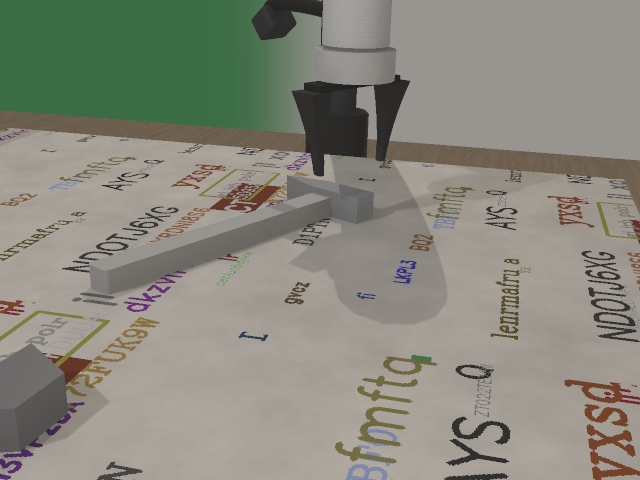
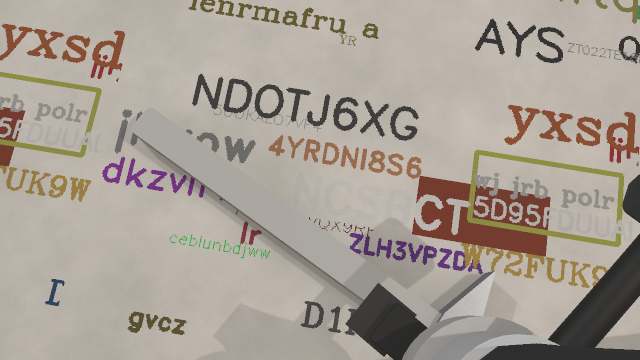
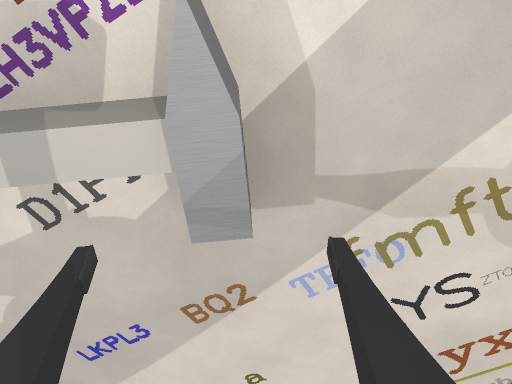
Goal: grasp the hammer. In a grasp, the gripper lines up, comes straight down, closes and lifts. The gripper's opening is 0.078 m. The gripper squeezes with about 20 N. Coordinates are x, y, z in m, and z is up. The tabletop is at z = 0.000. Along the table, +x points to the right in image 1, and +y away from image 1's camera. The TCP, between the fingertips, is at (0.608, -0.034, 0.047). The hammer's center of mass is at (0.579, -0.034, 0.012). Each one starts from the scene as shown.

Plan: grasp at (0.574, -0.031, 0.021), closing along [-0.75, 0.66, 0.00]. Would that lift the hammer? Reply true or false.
false

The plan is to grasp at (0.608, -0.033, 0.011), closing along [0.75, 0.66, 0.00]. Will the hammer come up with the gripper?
Yes.

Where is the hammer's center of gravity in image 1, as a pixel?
(318, 204)

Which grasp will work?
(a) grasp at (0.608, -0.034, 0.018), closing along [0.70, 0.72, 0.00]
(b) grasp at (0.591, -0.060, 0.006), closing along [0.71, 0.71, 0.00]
(a)

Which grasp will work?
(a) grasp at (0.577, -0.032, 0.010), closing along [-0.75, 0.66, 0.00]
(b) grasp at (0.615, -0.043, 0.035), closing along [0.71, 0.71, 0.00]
(a)

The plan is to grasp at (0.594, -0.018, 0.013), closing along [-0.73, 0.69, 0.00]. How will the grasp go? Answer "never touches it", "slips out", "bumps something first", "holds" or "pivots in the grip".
bumps something first

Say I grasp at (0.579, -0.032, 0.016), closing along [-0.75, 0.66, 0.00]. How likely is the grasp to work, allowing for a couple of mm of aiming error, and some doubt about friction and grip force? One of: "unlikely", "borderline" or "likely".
borderline

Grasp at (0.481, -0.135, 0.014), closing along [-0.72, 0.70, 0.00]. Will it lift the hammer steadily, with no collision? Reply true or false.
false
